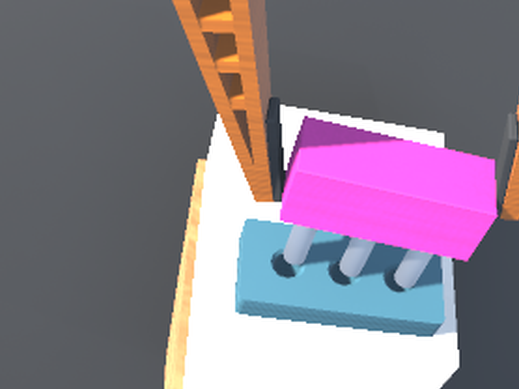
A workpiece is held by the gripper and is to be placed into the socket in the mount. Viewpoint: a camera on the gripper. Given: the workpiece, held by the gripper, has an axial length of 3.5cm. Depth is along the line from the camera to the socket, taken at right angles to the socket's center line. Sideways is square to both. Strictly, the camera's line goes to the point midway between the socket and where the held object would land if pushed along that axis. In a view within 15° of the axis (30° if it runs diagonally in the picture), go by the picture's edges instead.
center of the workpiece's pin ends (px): [350, 267]
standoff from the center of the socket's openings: 0 mm
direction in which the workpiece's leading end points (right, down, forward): [-0.25, 0.57, 0.78]
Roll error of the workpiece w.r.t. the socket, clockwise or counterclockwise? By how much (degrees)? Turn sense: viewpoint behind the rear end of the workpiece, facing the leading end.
5° clockwise
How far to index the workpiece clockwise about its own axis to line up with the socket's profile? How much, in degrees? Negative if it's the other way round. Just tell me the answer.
-5
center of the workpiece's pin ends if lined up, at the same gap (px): [344, 270]
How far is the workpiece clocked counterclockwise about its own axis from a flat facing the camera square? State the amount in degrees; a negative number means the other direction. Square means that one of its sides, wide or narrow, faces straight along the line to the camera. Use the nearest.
18
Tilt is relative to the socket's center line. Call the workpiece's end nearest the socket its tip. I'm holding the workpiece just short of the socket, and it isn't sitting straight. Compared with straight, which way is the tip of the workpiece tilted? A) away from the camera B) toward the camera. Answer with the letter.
B
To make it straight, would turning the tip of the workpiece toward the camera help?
No
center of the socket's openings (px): [344, 271]
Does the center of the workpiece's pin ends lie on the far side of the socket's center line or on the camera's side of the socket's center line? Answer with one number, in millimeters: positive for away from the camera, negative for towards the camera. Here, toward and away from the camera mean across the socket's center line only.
1
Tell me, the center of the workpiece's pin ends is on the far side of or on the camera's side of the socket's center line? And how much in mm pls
1 mm to the far side
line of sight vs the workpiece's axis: 35°
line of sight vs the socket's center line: 33°
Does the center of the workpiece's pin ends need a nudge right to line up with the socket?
no
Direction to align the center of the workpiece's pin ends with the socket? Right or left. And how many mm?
1 mm left
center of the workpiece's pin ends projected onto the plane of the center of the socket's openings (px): [350, 267]
